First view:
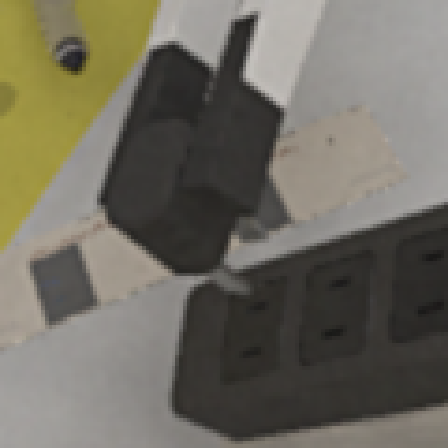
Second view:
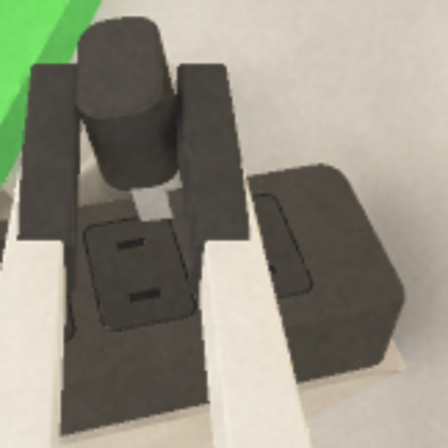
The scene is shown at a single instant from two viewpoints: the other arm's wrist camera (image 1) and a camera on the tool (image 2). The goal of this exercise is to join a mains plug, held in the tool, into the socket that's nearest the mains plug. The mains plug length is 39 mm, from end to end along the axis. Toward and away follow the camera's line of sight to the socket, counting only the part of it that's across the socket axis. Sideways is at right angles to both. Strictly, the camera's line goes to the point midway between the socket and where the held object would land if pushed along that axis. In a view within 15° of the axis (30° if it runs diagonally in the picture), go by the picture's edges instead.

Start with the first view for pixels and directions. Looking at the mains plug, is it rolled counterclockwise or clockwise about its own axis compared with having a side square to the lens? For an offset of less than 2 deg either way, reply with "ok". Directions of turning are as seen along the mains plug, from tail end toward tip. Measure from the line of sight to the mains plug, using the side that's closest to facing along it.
counterclockwise
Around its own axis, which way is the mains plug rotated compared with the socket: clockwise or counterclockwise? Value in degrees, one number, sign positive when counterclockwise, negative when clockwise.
-12
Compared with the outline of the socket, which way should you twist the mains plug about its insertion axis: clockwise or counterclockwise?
Twist it counterclockwise.
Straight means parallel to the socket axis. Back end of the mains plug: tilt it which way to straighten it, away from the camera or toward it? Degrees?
Away from the camera, 10°
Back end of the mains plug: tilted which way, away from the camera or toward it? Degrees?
Toward the camera, 10°
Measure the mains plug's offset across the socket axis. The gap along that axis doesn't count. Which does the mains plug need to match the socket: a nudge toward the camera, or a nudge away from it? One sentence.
It needs a nudge toward the camera.
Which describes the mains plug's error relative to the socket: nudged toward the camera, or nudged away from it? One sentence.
It's nudged away from the camera.
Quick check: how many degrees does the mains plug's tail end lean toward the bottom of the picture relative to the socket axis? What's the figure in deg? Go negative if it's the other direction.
-7
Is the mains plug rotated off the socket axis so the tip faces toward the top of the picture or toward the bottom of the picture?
down
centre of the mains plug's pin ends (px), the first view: (249, 263)
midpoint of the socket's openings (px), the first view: (336, 307)
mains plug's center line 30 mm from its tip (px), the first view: (172, 194)
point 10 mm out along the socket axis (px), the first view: (309, 291)
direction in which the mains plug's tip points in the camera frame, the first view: [0.40, 0.45, 0.80]
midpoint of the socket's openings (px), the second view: (137, 268)
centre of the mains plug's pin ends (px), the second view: (155, 190)
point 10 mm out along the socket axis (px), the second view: (139, 242)
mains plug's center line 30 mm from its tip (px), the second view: (127, 94)
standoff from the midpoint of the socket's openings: 27.0 mm
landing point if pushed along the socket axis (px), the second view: (151, 265)
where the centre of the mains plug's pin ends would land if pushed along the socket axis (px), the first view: (326, 311)
